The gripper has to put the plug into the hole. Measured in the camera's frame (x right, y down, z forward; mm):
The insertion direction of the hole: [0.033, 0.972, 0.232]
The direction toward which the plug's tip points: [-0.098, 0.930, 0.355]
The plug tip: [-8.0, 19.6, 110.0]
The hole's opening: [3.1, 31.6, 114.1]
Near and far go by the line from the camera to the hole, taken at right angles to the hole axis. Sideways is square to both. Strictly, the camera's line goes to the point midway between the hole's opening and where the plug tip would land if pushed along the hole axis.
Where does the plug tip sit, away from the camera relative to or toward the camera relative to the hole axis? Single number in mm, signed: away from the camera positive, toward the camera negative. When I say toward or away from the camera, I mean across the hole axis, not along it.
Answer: -0.8
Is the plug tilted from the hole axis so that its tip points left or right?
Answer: left
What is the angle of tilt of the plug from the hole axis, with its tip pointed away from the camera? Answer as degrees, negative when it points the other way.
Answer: 8
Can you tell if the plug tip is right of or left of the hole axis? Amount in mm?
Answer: 10.7 mm left
